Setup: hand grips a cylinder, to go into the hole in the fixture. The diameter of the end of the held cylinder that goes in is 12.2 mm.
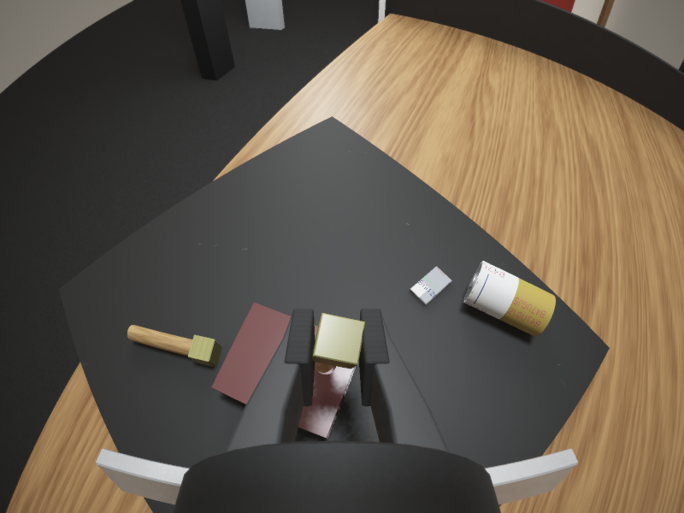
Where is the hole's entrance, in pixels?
x=325, y=364
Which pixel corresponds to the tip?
x=323, y=361
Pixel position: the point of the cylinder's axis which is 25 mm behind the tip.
x=327, y=356
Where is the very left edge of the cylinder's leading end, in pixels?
x=312, y=361
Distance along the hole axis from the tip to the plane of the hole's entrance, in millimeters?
Unclear when looking along the axis: about 0 to 21 mm. A look from the side would settle it.
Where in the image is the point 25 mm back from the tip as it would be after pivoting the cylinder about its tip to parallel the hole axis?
x=320, y=349
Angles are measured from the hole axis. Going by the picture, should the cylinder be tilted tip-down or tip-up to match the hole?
tip-down
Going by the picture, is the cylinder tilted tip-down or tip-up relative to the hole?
tip-up
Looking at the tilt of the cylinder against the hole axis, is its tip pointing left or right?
left
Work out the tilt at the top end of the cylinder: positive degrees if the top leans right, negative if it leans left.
+8°
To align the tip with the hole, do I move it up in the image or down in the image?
up
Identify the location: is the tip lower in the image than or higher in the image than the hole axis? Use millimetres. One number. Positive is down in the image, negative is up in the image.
2.3
